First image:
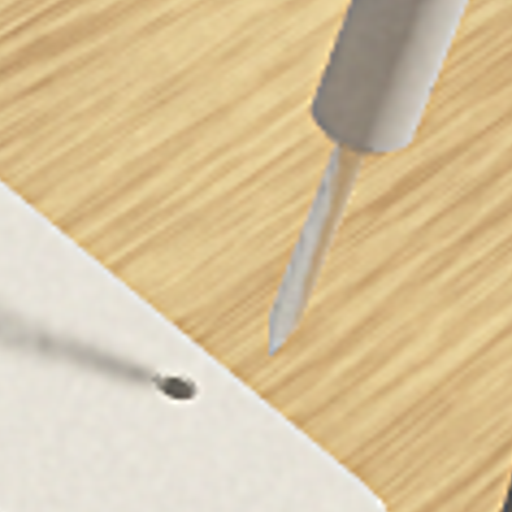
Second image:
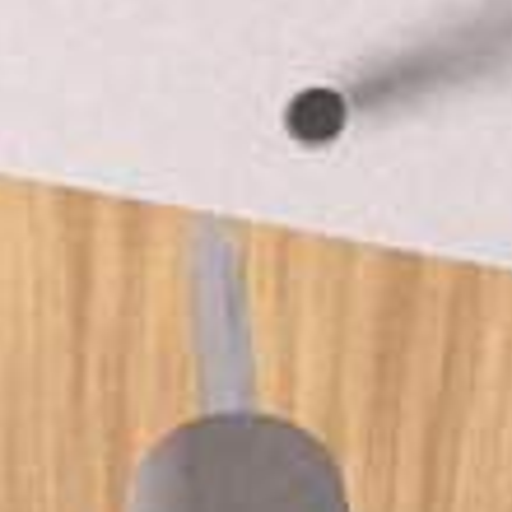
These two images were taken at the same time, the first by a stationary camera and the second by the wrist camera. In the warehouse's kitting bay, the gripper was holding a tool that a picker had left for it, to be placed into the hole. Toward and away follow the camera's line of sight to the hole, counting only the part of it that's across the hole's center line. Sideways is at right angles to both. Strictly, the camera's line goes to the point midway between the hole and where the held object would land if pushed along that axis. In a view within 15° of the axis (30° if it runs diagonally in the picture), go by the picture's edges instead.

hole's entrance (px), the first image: (176, 385)
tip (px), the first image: (270, 354)
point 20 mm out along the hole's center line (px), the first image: (230, 270)
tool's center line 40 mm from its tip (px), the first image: (373, 91)
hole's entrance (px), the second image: (319, 117)
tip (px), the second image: (208, 216)
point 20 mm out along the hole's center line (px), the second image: (321, 226)
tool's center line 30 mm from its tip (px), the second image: (230, 450)
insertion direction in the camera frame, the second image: [0.01, -0.35, 0.94]
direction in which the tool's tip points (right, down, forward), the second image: [-0.08, -0.40, 0.92]
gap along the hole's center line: 9 mm
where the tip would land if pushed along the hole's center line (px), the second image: (213, 167)
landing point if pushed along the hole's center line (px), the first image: (245, 405)
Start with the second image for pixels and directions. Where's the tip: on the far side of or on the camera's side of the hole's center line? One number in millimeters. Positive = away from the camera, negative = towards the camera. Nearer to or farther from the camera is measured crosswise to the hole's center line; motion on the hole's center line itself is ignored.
4
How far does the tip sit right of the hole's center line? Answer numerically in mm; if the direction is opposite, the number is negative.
-7
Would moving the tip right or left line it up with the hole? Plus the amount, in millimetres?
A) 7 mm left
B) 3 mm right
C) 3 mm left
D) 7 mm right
D
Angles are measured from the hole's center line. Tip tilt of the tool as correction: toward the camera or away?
As correction, the tip should be tilted 2.7° away from the camera.
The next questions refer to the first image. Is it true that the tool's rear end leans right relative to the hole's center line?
no
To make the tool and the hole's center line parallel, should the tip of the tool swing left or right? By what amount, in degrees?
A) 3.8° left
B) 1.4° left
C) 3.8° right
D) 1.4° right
A
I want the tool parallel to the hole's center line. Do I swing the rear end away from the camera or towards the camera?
towards
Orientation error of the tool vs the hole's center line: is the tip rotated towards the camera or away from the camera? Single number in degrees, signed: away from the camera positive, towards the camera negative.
-4.0
